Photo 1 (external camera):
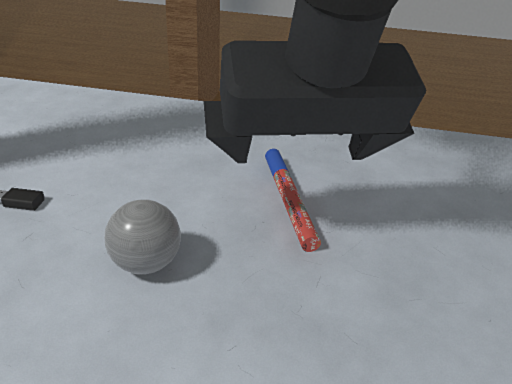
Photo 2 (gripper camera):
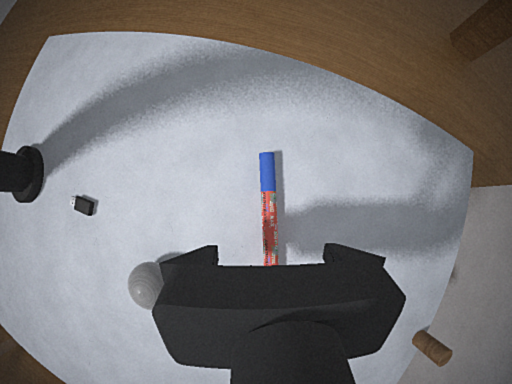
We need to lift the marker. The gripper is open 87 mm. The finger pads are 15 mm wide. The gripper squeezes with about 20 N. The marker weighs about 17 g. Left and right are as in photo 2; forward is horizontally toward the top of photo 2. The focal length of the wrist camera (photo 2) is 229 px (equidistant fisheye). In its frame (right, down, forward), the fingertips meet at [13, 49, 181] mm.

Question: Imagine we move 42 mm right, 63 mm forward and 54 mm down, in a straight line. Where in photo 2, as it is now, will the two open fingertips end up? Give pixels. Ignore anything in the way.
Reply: [266, 180] and [344, 181]

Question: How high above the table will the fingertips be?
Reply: 8 mm

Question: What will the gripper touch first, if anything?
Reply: The marker

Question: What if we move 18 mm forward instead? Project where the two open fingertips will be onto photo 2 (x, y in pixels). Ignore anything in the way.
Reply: [218, 231] and [324, 230]

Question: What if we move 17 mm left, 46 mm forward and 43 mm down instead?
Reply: [207, 196] and [294, 196]
